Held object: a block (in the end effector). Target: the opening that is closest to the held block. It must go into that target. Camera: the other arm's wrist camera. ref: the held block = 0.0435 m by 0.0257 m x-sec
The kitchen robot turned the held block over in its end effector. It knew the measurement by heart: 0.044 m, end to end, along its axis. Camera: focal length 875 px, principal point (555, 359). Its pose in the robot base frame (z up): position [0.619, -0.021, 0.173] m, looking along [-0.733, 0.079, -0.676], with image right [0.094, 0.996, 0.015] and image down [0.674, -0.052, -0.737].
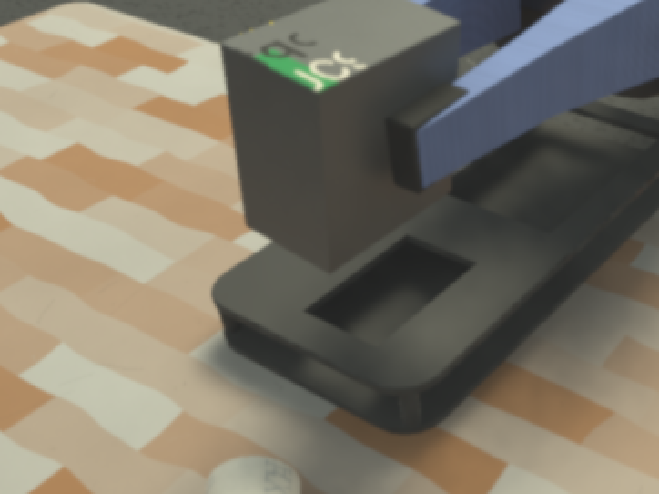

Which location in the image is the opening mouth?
(393, 286)
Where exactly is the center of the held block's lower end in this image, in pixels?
(353, 208)
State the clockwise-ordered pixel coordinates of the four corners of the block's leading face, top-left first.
(245, 226), (372, 152), (450, 192), (330, 275)
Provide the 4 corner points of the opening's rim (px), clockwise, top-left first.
(302, 311), (406, 234), (477, 263), (377, 347)
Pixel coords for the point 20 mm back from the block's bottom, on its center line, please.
(350, 135)
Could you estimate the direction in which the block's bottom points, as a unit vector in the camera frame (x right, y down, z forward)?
[-0.13, 0.70, 0.70]
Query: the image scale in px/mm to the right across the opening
3.5
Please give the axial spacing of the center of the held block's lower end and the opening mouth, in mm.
39.0
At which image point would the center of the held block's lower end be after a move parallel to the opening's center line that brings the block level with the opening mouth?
(373, 331)
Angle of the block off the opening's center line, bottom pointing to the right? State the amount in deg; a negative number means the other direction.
-6
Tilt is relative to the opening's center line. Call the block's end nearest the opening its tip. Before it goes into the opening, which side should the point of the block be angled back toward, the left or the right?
It should be angled back toward the right.
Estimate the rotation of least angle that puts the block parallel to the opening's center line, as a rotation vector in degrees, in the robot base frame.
[7, -3, 0]
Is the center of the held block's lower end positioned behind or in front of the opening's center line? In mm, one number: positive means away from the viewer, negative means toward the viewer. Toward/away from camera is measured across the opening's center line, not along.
-18.7
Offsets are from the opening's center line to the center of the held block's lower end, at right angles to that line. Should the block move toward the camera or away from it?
away
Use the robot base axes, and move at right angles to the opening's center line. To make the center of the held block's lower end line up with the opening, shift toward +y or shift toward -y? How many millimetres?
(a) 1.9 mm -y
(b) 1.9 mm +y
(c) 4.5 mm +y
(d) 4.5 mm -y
c
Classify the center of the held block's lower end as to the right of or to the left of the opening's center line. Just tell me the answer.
Left
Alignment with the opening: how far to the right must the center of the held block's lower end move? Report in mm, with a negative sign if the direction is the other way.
+7.2
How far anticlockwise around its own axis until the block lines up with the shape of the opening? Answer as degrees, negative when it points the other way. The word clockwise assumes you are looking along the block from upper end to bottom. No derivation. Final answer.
0
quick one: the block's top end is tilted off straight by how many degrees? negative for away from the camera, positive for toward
+4°
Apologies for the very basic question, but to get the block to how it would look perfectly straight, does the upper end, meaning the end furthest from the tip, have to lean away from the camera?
Yes
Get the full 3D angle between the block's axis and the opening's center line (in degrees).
7
